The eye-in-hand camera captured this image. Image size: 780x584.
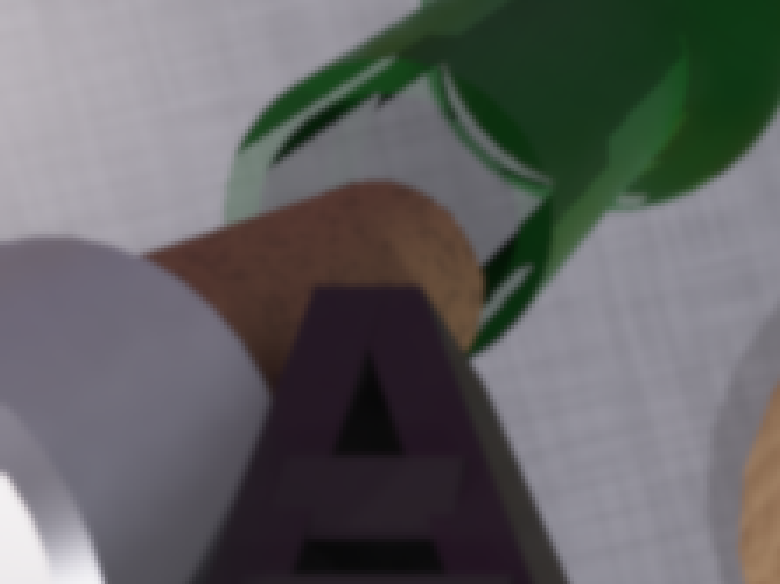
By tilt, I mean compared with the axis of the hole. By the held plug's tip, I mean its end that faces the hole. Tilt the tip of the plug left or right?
Left
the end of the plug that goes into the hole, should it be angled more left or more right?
left
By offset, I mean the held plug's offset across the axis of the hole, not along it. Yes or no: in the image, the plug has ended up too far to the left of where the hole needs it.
No
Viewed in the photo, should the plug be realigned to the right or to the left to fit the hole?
Left
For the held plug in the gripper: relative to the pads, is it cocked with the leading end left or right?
right
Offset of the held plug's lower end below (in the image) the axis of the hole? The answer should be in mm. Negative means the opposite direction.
1.5
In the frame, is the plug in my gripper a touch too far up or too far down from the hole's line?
down
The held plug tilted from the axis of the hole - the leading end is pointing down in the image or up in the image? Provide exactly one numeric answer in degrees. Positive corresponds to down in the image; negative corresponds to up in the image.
1
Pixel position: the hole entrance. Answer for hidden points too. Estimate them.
[388, 219]
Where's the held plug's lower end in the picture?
[384, 284]
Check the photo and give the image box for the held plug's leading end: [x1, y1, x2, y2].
[288, 179, 482, 387]
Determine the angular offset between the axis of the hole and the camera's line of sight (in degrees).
26 deg
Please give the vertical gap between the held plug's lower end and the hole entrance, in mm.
6.0 mm
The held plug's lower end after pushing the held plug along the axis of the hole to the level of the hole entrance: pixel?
[423, 246]
